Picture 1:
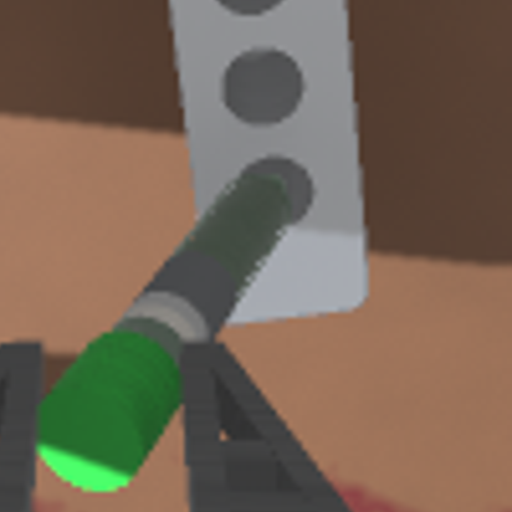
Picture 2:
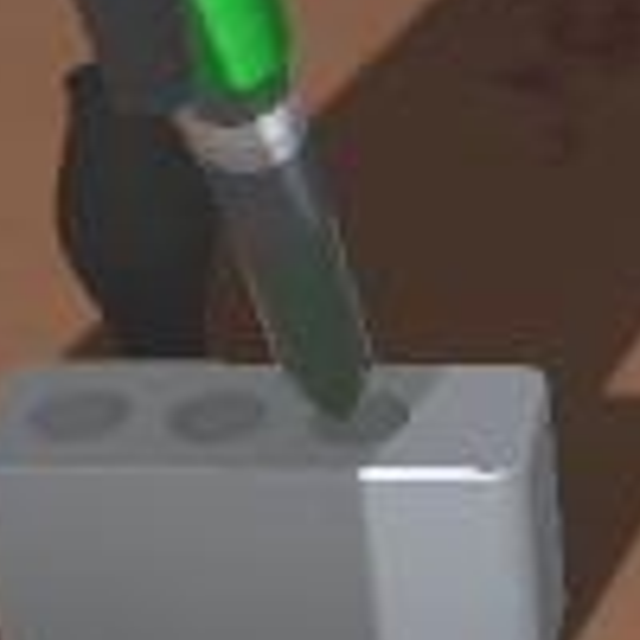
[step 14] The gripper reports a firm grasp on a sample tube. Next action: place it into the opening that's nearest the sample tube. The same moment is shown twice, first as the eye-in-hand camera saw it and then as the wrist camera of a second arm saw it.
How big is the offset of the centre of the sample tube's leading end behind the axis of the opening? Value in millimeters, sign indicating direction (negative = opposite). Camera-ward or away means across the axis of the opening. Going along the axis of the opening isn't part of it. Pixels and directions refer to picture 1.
-2.0
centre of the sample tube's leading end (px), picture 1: [275, 182]
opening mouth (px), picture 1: [273, 193]
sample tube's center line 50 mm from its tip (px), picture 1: [162, 336]
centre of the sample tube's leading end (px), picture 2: [342, 412]
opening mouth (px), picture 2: [359, 418]
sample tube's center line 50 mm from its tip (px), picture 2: [249, 123]
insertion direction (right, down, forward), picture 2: [0.01, 0.81, 0.58]
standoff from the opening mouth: 0.7 mm
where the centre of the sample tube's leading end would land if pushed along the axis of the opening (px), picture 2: [343, 416]
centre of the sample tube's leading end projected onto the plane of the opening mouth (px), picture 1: [274, 181]
